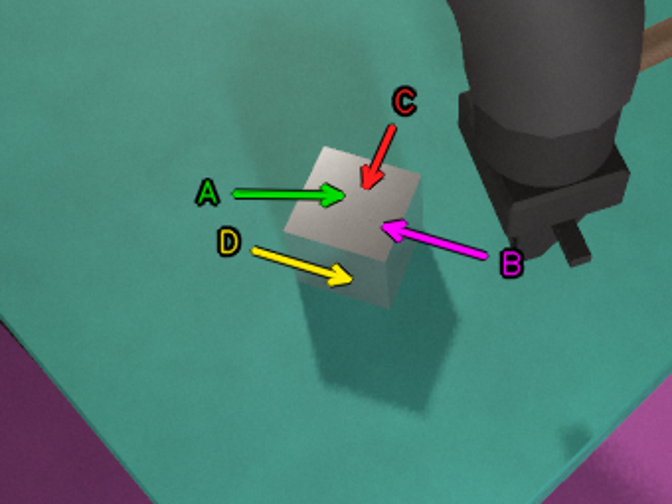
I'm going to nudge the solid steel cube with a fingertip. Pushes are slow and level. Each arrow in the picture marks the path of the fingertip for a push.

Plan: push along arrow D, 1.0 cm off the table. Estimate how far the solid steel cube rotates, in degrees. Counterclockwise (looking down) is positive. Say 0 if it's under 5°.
49

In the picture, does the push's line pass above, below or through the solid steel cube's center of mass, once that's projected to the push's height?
Below it

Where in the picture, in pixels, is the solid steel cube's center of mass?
(357, 229)

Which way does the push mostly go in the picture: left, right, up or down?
right

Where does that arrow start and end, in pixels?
From (254, 250) to (348, 279)
